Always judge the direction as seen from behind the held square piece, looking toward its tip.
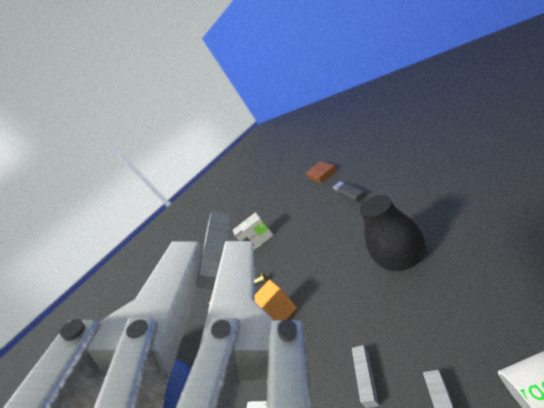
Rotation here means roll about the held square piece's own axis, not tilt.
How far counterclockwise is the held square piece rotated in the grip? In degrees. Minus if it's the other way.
-19
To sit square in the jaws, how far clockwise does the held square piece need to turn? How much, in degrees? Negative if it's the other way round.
-19
